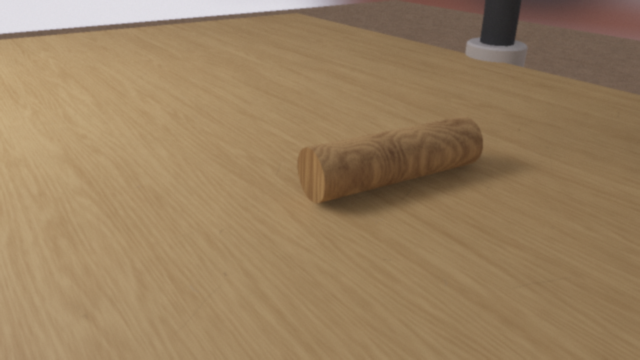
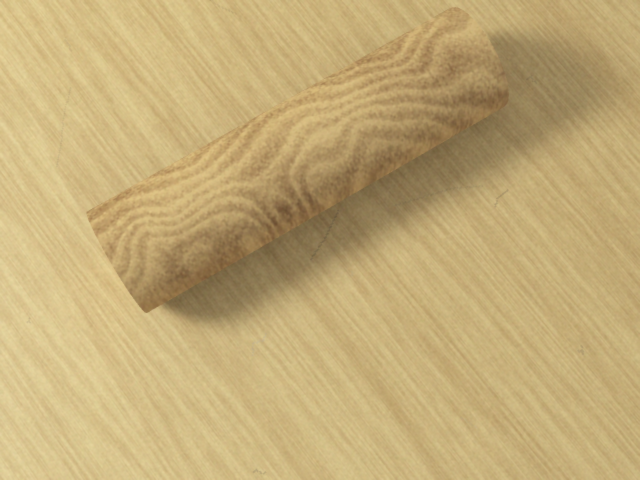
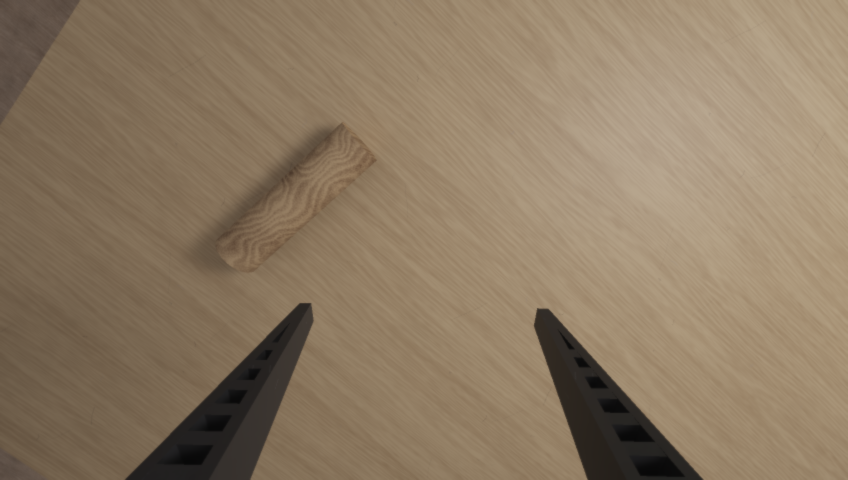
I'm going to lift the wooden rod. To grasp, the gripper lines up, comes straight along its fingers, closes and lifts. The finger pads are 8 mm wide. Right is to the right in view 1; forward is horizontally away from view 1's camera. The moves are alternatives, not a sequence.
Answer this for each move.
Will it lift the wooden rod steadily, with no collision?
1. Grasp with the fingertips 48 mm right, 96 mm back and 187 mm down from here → No
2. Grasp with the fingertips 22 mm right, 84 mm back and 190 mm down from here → No
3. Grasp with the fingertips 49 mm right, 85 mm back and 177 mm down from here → No
